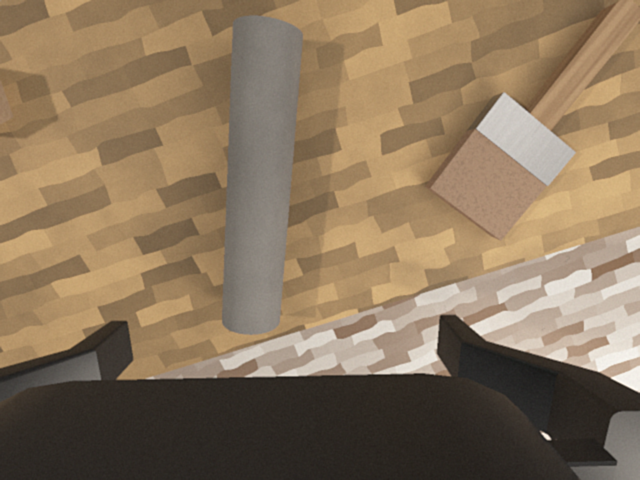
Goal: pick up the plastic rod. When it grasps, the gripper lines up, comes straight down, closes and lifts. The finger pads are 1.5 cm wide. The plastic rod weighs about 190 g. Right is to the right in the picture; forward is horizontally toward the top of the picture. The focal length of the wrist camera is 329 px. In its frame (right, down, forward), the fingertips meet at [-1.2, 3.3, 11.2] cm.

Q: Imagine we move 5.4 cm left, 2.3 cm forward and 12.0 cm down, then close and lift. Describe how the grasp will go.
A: It's held firmly, and lifts cleanly.

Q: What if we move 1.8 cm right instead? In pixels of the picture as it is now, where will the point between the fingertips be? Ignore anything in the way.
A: [337, 337]

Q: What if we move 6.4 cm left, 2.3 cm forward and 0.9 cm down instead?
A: [99, 265]

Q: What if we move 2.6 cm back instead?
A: [287, 403]

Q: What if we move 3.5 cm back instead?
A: [288, 424]
